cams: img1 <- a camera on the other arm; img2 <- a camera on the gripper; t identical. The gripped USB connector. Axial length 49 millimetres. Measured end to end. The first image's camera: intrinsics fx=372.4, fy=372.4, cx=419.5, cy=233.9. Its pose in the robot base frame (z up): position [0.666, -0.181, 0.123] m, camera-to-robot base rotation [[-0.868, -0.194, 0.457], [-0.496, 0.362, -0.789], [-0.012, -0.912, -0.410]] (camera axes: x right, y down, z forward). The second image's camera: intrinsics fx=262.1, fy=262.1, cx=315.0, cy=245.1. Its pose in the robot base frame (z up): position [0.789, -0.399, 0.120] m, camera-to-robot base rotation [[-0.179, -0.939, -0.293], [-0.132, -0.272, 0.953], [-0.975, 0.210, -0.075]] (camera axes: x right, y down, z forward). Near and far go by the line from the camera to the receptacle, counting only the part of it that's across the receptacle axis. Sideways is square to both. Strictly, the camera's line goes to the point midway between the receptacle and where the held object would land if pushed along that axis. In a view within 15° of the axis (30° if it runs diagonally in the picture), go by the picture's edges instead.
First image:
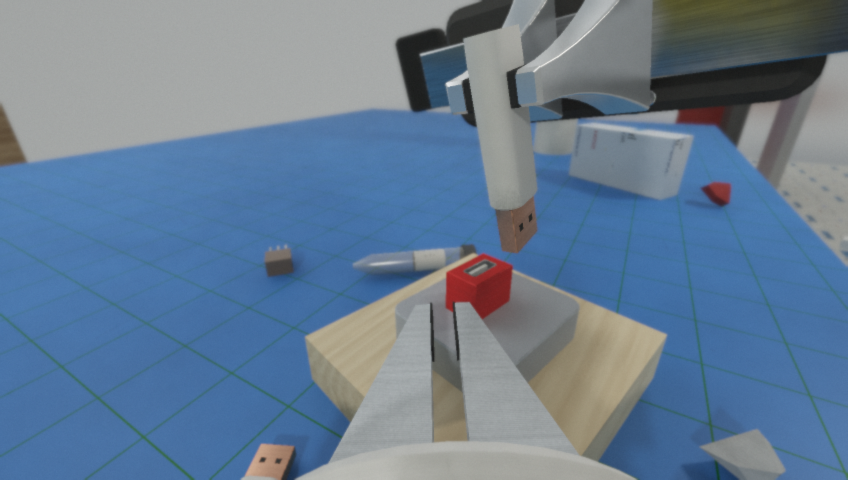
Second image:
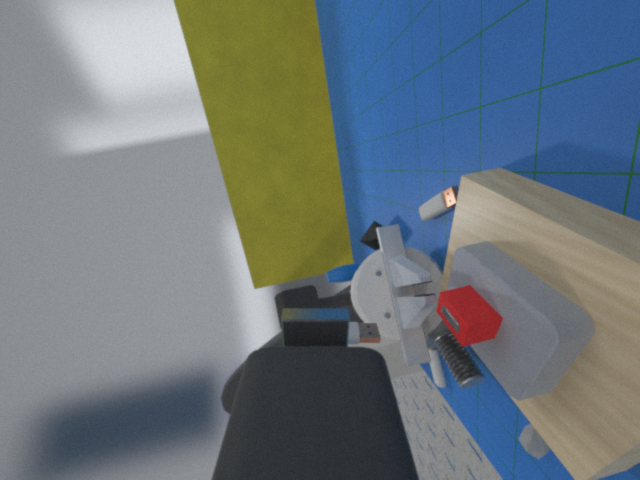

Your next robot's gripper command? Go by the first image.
Tilt the gripped USB connector's tail end 12° right and 4° away from the camera, pivoting on its tip. Twist it 8° clockwise, as seen from its tail end. Shift the gripped USB connector 11 mm left and 34 mm away from the camera. Then slide it straight in.
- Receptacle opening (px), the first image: (480, 267)
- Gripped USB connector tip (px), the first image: (520, 241)
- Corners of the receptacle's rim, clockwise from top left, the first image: (464, 271), (485, 260), (495, 264), (474, 276)
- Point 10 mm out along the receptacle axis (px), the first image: (481, 243)
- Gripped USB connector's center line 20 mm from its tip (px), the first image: (510, 167)
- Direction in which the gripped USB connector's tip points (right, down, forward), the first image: [0.23, 0.88, 0.42]
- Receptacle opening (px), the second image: (450, 318)
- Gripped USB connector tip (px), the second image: (378, 332)
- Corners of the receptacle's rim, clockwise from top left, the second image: (443, 305), (459, 325), (457, 331), (442, 312)
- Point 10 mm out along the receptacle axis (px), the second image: (430, 323)
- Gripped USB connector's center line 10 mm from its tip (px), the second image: (361, 332)
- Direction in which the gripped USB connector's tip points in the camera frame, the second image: [1.00, 0.00, 0.00]
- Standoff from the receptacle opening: 28 mm
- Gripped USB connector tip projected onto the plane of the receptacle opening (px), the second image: (421, 322)
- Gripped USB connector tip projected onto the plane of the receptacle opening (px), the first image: (510, 327)
